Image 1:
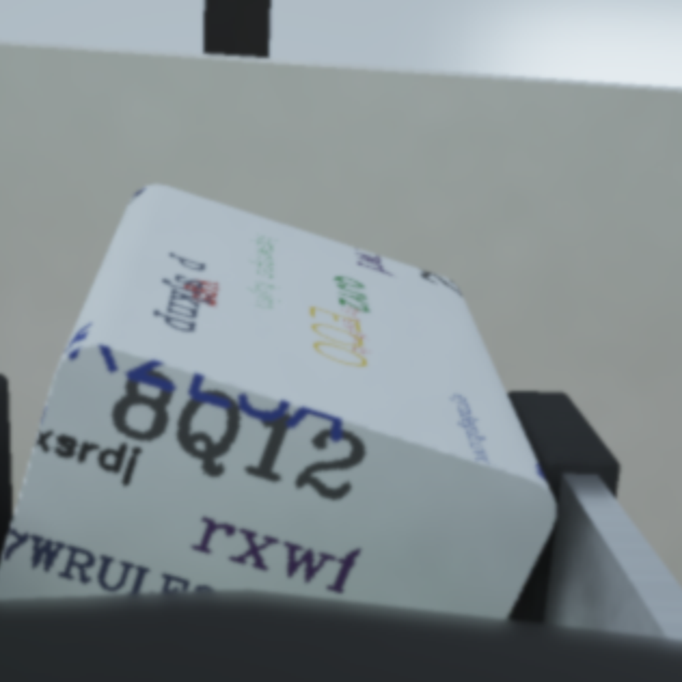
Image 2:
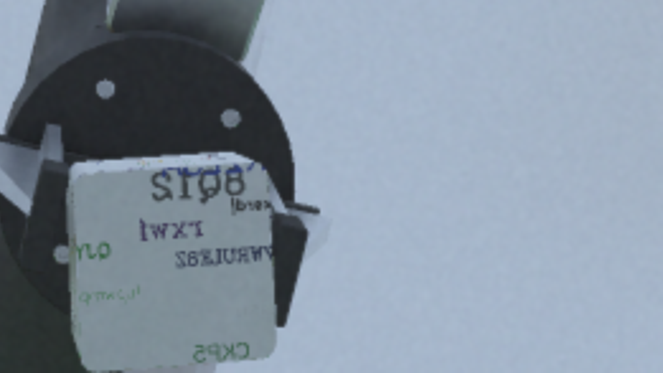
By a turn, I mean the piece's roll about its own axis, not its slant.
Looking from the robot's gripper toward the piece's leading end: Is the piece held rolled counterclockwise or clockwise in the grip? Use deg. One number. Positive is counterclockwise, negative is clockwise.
-16.7
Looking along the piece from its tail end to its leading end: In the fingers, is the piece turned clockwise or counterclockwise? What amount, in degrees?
Clockwise, 16.7°
